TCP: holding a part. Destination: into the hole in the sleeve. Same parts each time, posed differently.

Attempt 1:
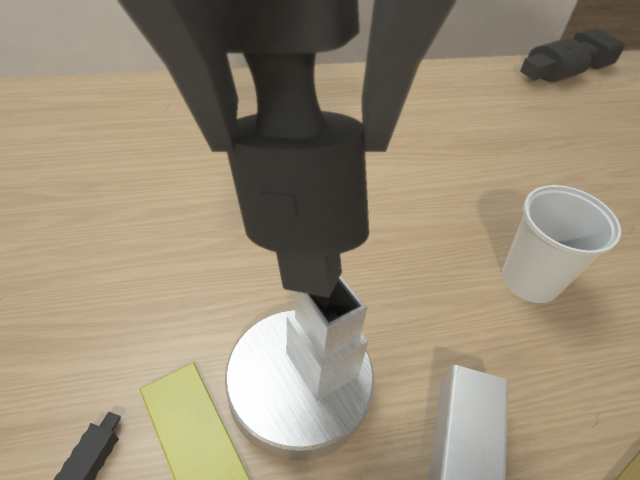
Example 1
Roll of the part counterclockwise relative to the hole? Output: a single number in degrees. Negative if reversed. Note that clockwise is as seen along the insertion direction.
37
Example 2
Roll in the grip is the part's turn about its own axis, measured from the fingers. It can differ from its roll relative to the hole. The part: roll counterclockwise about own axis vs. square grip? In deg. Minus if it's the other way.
-21

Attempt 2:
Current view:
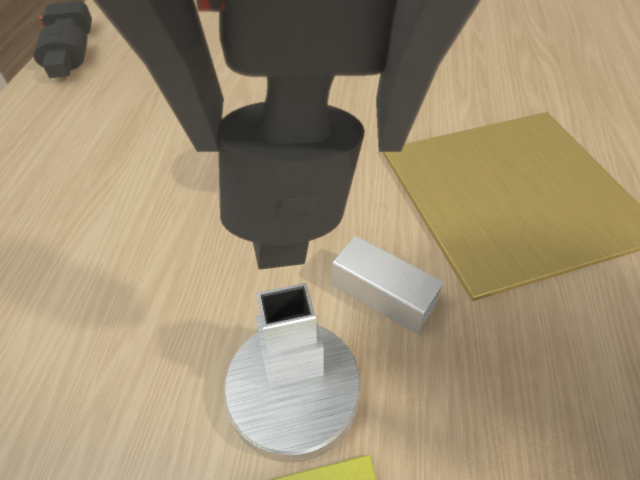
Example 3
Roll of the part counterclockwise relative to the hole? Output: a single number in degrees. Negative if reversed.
1
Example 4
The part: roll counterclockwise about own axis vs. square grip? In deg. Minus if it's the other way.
15

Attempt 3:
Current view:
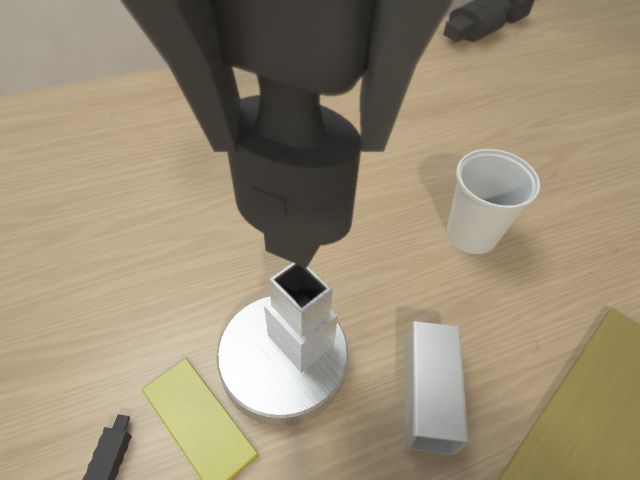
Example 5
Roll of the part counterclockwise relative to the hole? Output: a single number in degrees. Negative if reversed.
22
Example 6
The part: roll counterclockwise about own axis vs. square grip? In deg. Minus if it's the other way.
-26

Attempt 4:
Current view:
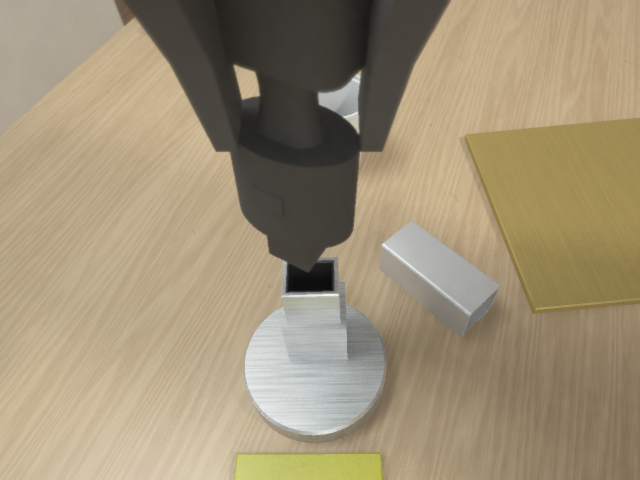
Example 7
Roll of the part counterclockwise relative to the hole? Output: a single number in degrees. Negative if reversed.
-30
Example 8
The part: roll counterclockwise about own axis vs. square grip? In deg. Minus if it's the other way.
-30

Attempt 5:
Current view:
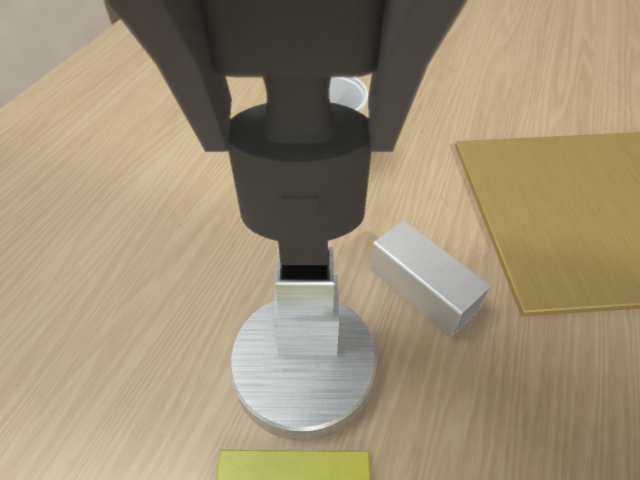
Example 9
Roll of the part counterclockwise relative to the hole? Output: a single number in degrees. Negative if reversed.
0
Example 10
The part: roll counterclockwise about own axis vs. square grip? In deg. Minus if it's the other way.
0

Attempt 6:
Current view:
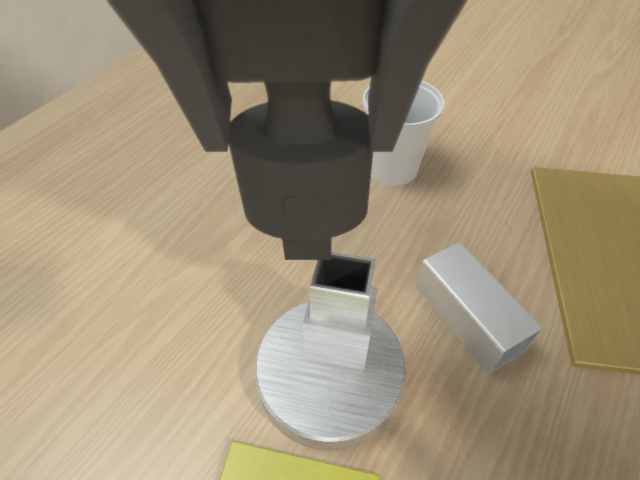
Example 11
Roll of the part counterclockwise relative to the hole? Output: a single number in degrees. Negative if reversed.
12
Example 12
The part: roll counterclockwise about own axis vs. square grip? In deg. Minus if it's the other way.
0

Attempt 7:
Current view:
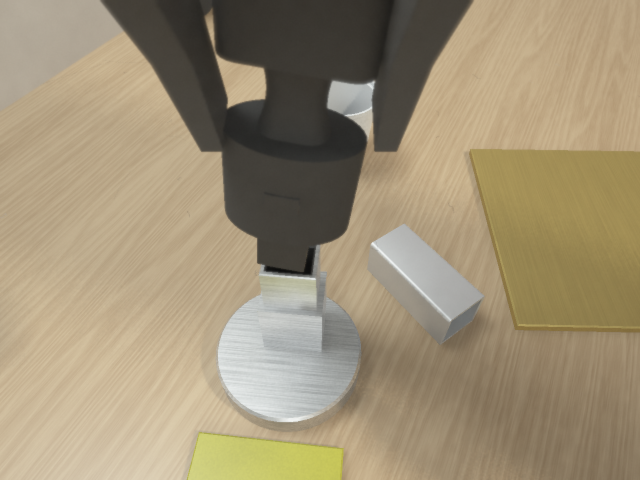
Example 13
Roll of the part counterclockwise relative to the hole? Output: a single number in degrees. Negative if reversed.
-3
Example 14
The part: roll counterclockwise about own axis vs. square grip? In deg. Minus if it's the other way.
-8

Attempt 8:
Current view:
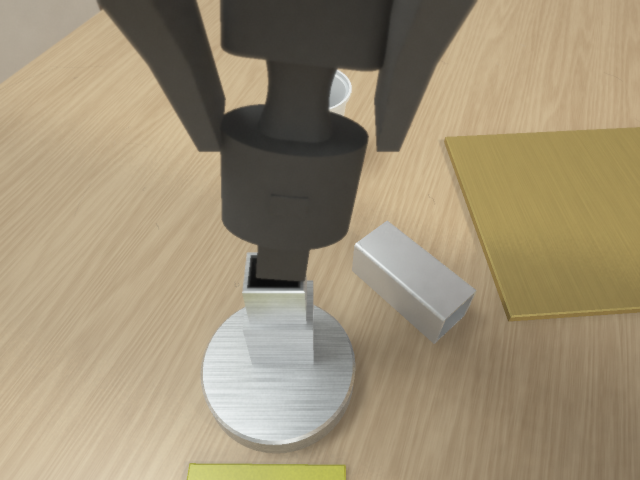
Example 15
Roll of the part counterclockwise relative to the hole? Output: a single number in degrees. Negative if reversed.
0
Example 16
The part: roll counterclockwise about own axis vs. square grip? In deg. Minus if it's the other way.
1
